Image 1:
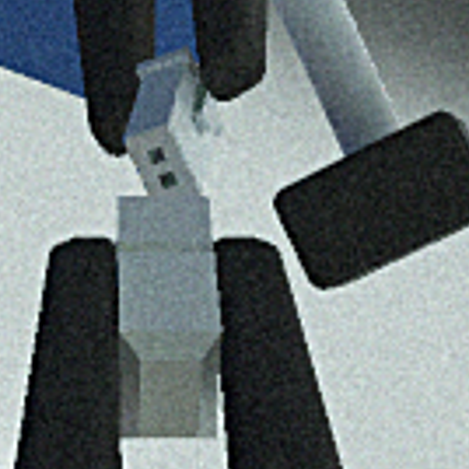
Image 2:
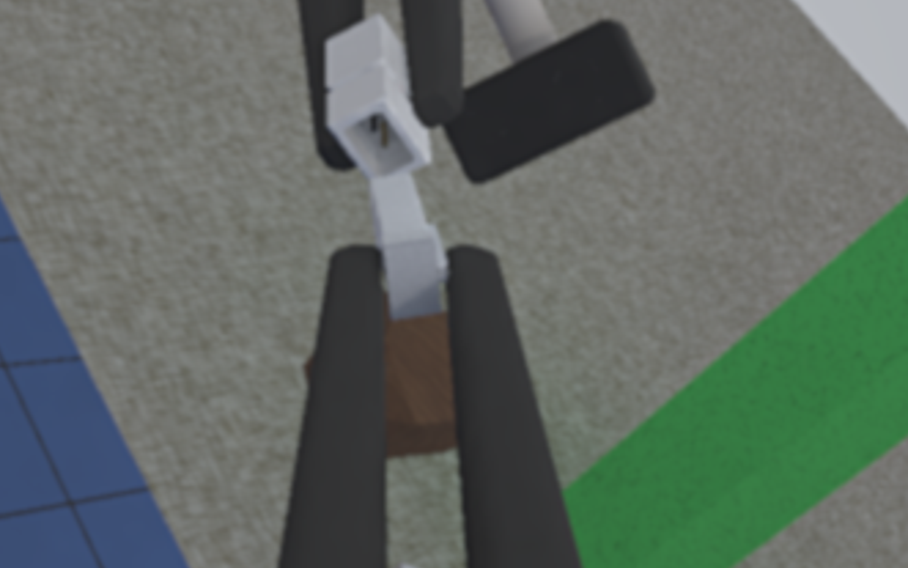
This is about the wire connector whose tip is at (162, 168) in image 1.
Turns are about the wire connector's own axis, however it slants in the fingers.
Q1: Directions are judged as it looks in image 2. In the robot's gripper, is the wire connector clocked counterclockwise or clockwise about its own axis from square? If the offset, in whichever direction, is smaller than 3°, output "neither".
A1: Counterclockwise
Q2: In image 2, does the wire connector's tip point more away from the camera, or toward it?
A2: Away
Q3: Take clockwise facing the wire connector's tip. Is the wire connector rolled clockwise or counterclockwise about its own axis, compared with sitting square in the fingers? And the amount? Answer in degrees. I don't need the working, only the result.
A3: Clockwise, 7°
